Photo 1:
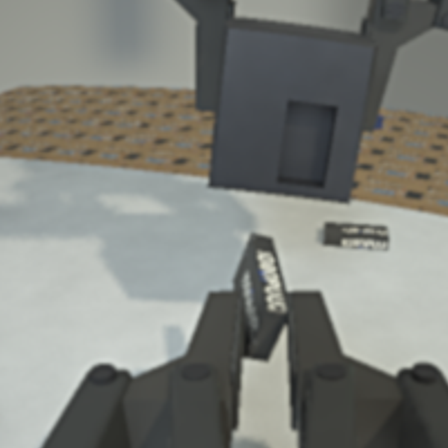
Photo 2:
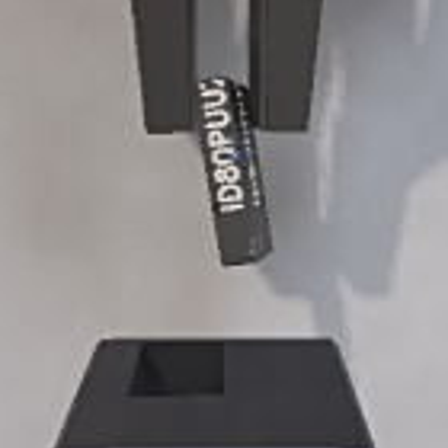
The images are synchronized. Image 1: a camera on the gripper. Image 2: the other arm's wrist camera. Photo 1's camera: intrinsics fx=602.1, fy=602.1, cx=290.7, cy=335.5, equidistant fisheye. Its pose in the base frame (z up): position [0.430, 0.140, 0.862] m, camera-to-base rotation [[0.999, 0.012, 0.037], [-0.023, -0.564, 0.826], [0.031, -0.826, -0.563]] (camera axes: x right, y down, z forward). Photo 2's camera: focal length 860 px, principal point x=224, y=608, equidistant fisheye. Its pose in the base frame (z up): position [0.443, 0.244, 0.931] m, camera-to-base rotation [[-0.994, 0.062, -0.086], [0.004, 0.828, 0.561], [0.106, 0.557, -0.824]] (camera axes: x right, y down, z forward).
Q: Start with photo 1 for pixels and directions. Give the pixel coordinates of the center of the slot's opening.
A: x=306, y=145
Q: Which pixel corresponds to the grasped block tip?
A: x=251, y=258
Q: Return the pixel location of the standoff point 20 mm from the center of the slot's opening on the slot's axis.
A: x=311, y=168
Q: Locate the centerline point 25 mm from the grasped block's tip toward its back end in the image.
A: x=265, y=324
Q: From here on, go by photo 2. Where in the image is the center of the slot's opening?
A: x=179, y=366
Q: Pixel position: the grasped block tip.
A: x=248, y=260
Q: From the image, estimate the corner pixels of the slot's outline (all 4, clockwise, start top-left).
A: x=141, y=342, x=224, y=342, x=224, y=395, x=127, y=396
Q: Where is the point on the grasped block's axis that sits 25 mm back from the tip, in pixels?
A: x=223, y=107
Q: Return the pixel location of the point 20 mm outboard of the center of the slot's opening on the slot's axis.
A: x=176, y=218
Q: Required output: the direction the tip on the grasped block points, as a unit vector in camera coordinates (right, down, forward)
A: [0.16, 0.87, 0.46]
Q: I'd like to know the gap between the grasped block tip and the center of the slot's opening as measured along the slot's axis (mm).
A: 8 mm
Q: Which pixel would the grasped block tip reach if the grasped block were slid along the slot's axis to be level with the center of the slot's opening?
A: x=248, y=309
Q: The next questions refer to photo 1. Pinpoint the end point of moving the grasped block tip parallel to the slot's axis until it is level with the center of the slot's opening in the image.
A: x=253, y=244
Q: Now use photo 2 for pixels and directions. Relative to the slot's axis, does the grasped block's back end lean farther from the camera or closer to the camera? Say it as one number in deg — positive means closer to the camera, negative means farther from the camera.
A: -8
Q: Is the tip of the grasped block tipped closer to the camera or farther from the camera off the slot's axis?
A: Closer
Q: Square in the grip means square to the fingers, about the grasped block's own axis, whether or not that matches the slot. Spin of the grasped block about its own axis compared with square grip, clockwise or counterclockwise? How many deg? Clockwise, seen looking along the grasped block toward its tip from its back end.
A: Clockwise, 20 deg
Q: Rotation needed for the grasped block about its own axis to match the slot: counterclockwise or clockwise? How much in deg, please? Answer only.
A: Counterclockwise, 12 deg
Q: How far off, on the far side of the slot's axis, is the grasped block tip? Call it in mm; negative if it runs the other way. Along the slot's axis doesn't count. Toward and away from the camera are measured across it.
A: +27
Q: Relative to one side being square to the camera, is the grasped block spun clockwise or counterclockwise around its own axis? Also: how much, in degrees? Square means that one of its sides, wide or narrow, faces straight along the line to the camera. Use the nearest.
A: Clockwise, 12 deg
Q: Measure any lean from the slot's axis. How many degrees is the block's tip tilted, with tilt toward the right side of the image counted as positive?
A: 9°
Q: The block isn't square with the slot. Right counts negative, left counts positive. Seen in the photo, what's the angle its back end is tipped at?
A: 9°
